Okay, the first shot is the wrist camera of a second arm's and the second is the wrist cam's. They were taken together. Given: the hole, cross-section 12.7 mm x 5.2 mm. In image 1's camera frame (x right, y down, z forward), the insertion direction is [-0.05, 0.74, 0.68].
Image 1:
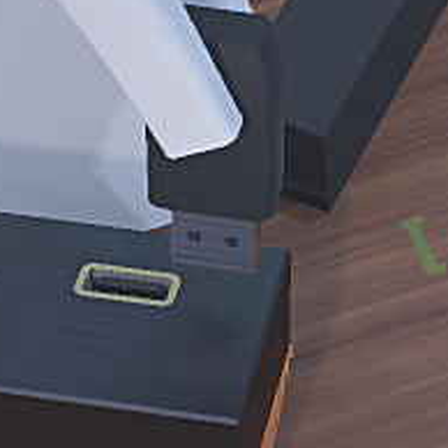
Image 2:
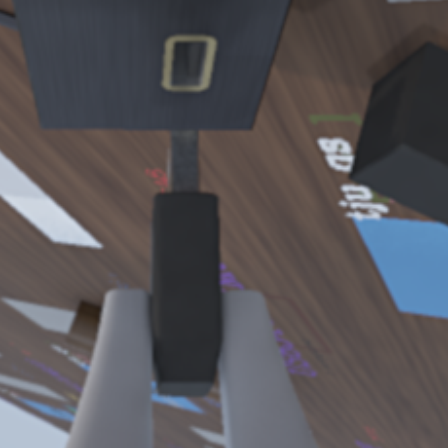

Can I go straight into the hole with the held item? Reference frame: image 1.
Not yet. Shift the held item 13 mm to the left and 4 mm further from the camera. Then guide it straight in.
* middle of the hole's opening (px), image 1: (127, 284)
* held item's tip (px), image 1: (216, 259)
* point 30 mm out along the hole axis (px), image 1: (118, 117)
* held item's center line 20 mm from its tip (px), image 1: (215, 149)
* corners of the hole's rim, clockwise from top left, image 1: (89, 267), (174, 279), (165, 301), (80, 290)
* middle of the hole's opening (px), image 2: (188, 64)
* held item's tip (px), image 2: (182, 145)
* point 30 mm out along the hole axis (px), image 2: (193, 246)
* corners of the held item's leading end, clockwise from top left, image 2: (170, 128), (198, 129), (193, 161), (167, 161)
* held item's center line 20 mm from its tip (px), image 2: (183, 259)
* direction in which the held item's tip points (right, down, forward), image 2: [0.01, -0.93, 0.38]
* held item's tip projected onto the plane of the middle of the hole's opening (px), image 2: (181, 108)
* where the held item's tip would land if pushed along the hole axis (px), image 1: (217, 297)
